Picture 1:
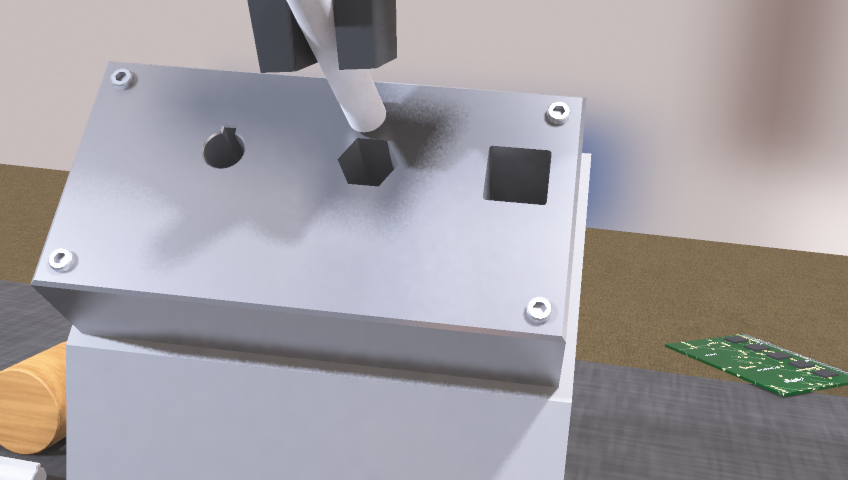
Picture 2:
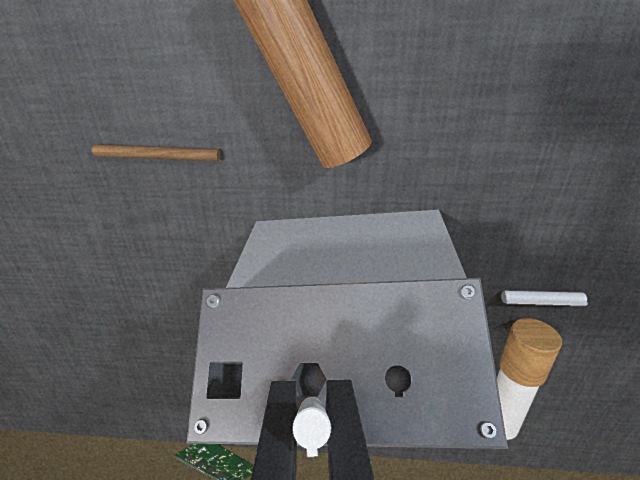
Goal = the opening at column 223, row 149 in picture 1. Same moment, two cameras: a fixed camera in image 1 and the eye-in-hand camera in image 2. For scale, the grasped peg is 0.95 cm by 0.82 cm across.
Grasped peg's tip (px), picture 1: (367, 117)
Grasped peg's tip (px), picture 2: (311, 409)
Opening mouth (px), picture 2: (398, 378)
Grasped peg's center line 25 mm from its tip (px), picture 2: (311, 416)
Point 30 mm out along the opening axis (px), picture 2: (403, 377)
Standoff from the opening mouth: 1.9 mm
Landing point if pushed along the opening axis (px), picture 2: (312, 409)
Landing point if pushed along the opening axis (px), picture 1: (369, 122)

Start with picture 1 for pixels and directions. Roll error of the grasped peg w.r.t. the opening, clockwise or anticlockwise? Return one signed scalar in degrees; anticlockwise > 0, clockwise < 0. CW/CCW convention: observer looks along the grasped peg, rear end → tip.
1

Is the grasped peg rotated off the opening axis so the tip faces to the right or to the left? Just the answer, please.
Right

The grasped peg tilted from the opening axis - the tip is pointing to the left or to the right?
Right

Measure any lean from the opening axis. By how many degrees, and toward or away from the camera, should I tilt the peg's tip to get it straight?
5 degrees, away from the camera.

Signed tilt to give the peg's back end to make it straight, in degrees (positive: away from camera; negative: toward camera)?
-5°

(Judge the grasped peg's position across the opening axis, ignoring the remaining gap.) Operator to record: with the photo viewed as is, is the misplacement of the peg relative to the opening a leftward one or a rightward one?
Rightward

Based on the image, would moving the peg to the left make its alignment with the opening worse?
No

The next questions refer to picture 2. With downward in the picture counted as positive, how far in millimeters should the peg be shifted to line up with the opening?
-9.9 mm

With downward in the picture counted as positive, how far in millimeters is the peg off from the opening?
+9.9 mm
